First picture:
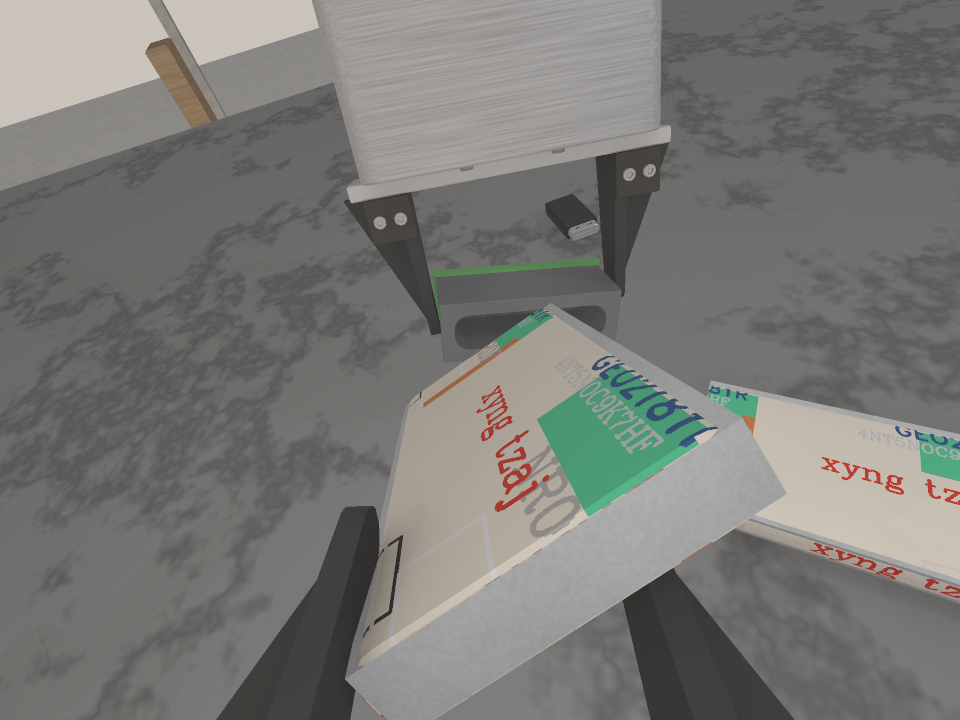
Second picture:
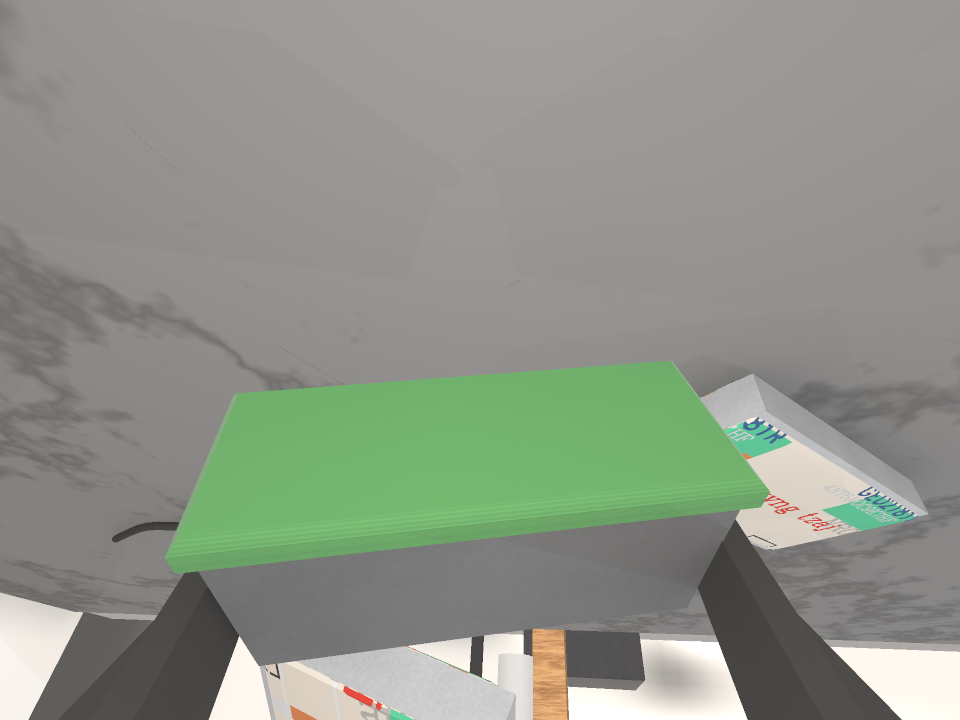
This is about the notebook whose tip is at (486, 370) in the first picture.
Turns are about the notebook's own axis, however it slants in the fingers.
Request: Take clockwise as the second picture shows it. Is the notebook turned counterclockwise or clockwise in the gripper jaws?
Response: Clockwise
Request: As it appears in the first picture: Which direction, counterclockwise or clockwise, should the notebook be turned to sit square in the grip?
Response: Clockwise
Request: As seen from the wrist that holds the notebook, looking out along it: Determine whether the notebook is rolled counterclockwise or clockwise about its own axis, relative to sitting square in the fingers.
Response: Counterclockwise
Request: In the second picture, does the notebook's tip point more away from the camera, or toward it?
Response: Toward
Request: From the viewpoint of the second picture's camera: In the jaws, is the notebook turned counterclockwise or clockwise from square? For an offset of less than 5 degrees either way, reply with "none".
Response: Clockwise
